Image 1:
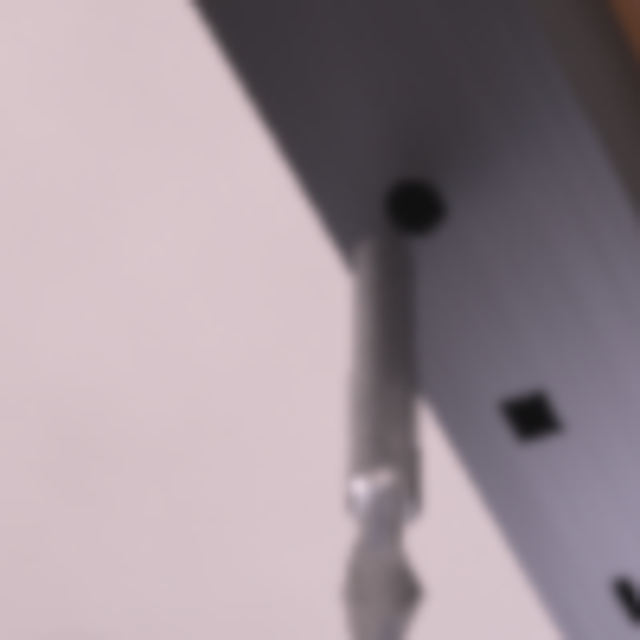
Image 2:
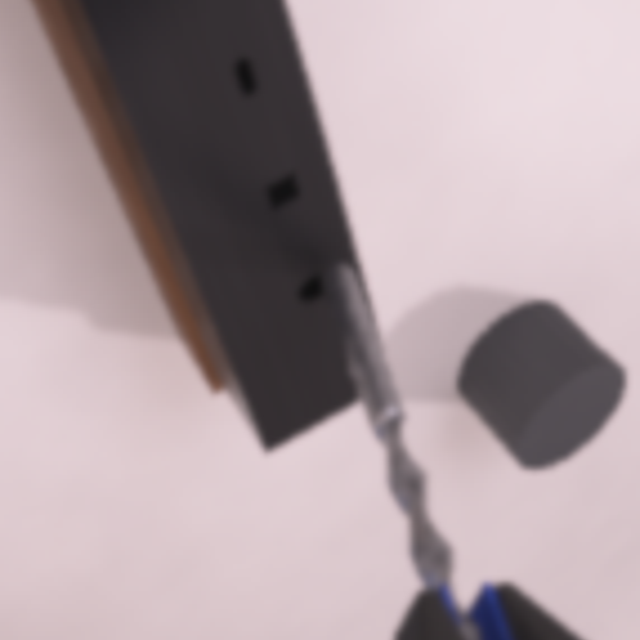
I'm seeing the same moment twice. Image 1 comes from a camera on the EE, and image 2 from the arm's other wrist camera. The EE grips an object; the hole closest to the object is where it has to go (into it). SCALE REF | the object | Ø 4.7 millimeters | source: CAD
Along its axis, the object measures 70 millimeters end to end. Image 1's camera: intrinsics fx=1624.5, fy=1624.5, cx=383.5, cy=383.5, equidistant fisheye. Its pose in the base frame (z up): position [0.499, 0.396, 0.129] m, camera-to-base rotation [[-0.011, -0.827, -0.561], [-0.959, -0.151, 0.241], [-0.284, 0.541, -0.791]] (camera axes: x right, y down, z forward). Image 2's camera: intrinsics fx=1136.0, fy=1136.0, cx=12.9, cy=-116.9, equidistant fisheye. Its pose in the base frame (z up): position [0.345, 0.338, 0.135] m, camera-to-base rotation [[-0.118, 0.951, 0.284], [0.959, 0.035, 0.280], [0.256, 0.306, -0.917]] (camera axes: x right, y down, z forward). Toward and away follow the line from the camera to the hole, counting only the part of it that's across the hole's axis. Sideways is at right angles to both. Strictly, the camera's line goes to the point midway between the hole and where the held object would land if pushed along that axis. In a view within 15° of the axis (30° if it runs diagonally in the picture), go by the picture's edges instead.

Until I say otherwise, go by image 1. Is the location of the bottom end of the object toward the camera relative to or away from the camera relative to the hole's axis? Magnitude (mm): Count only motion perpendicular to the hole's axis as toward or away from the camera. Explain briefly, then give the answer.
Image 1: leading end at (384, 258), hole at (415, 207)
Image 2: leading end at (337, 275), hole at (313, 288)
Let g be the gap along the axis, d the offset away from image 1's camera, and s the offset to the right in image 1
s ≈ 0.0 mm
In image 1 it looks 4.7 mm out along the axis: 0.53 g + 0.85 d = 4.7
In image 2 it looks 0.7 mm out along the axis: 0.75 g - 0.23 d - 0.62 s = 0.7
Solving: g = 2.2 mm, d = 4.2 mm
=> away, 4.2 mm
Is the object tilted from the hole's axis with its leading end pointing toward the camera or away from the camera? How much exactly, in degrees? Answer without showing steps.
away, 8 deg
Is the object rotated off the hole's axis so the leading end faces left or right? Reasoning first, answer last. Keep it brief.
Leading end at (384, 258)
30 mm back along its center line: (384, 492)
If it were straight, that would be at (248, 487)
The difference has a component of 118.4 px right
At about 16.01 px/mm, that's 118.4 / 16.01 = 7.4 mm
Its back end leans asin(7.4 / 30) = 14° that way, so its leading end points left
=> left
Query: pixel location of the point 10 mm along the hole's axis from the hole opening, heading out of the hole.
(377, 269)
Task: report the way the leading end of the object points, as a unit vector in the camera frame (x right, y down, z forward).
[0.00, -0.55, 0.84]
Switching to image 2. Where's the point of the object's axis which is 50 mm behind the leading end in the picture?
(425, 535)
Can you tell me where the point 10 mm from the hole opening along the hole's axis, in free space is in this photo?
(345, 329)
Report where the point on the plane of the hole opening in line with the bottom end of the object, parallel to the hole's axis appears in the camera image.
(330, 267)
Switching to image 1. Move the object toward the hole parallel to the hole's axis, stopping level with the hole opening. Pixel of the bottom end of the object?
(392, 245)
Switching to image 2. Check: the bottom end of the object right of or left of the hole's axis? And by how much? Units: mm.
right, 3.9 mm
